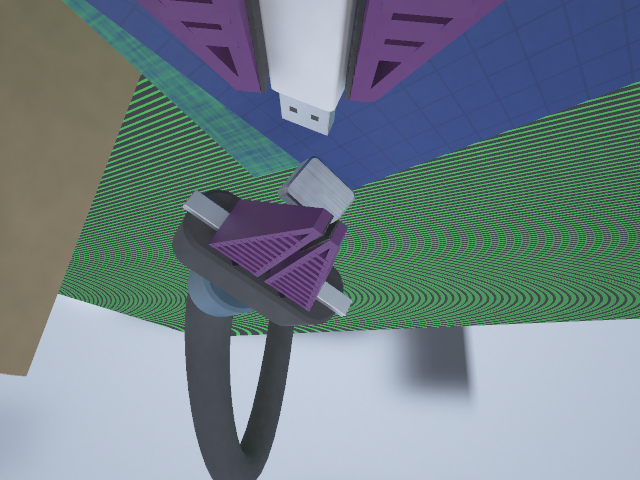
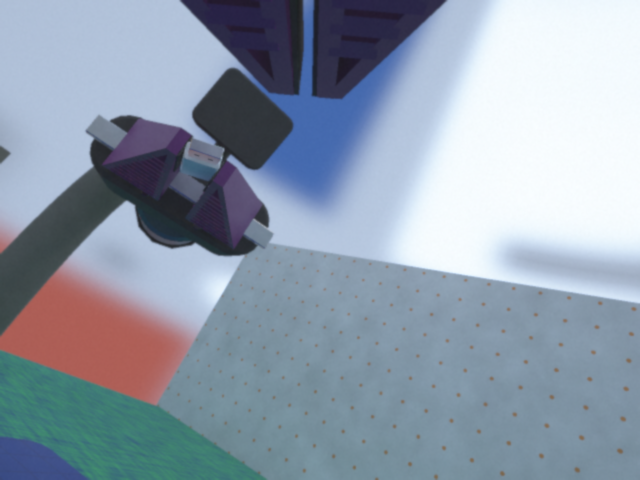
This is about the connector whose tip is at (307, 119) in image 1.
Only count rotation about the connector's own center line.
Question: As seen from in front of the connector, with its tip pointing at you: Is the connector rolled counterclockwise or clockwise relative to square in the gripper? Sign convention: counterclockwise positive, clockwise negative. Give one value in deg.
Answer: 18

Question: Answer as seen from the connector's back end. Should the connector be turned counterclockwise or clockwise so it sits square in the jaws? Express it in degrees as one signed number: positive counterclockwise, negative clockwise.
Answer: 18
